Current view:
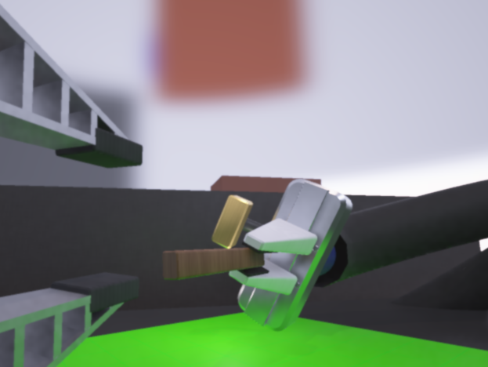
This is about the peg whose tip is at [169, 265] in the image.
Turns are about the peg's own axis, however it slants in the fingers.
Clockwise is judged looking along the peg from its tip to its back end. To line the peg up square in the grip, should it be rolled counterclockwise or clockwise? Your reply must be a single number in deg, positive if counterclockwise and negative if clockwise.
-29
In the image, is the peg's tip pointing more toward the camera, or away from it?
toward
